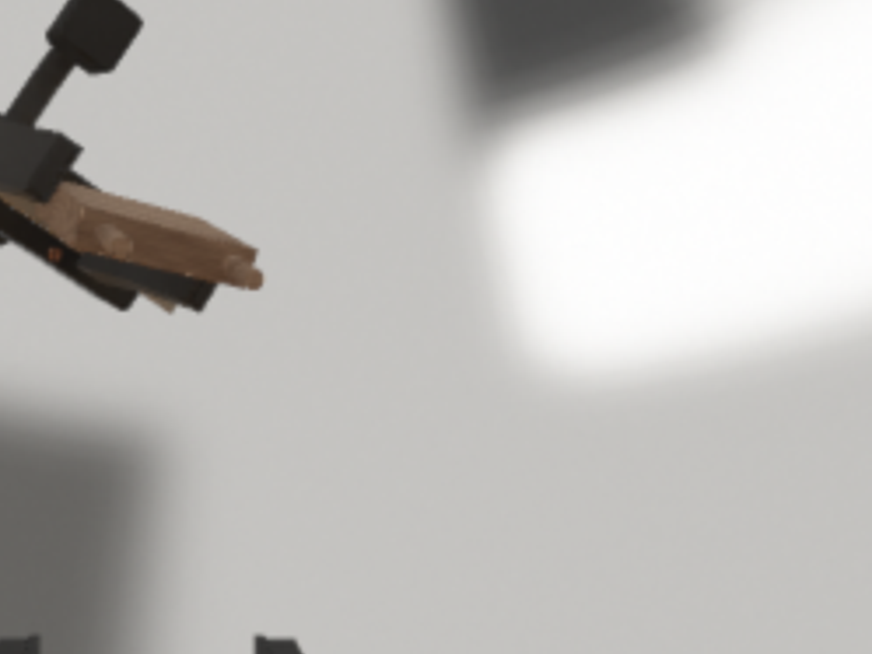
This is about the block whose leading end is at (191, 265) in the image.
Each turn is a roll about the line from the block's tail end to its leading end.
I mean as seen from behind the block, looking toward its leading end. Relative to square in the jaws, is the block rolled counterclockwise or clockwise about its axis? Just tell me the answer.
clockwise

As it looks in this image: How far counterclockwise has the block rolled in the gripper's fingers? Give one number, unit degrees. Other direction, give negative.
20

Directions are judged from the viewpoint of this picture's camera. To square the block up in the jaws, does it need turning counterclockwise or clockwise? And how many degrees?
20 degrees clockwise
